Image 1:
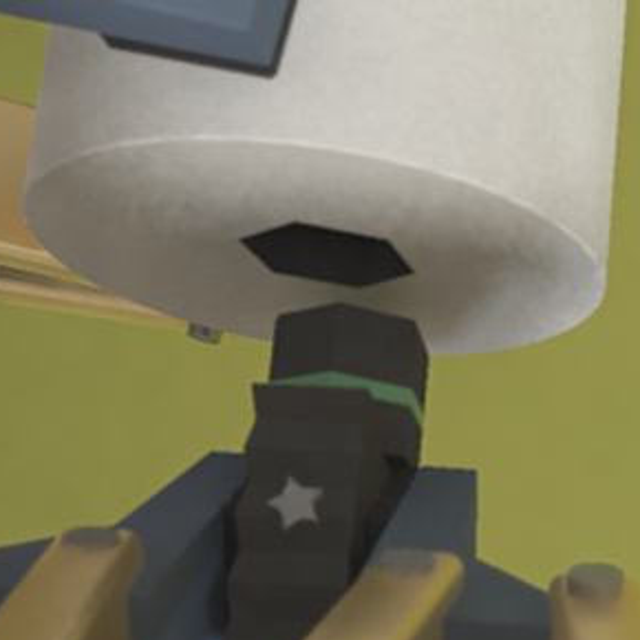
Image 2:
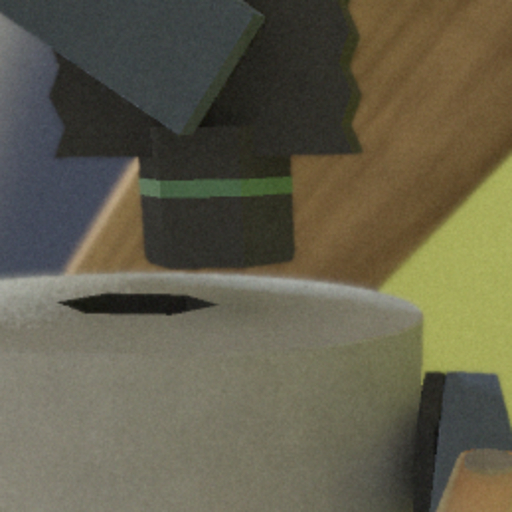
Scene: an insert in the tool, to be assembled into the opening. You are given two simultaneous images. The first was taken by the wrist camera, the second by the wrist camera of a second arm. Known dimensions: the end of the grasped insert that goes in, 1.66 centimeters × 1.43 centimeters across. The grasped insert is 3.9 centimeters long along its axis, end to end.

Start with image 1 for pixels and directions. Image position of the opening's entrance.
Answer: [328, 256]
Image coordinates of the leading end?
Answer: [355, 331]
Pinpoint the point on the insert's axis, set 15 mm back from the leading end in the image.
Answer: [340, 471]
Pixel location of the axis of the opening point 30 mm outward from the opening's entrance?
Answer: [294, 558]
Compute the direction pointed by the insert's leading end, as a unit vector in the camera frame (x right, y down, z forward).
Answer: [0.05, -0.97, 0.25]
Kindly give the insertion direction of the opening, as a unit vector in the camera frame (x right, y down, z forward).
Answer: [0.07, -0.98, 0.20]
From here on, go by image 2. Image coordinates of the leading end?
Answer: [220, 262]
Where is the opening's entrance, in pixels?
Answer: [138, 303]
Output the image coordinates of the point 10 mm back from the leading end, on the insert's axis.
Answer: [214, 168]
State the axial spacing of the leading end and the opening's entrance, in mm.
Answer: 5
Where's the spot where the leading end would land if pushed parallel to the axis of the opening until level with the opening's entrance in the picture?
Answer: [220, 304]
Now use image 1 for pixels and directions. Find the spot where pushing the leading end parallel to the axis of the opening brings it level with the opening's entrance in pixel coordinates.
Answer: [359, 289]
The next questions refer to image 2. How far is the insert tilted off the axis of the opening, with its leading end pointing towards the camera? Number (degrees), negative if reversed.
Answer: 1
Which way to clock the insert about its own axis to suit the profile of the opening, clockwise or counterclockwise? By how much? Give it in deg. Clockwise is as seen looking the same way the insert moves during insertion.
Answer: 8° counterclockwise
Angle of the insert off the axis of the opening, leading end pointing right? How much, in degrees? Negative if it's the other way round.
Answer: 2
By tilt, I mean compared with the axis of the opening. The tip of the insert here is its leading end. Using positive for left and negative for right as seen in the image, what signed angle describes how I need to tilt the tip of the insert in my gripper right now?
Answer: 2°
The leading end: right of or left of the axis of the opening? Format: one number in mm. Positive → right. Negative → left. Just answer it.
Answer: 9
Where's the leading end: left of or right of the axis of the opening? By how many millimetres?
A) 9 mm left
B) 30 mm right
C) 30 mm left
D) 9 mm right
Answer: D
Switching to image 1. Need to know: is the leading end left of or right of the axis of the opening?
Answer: Right
